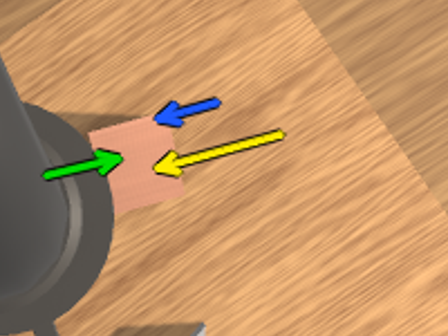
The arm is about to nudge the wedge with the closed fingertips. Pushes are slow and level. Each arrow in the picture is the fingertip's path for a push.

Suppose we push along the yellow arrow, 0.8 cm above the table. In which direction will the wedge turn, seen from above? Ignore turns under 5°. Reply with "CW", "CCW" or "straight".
CW
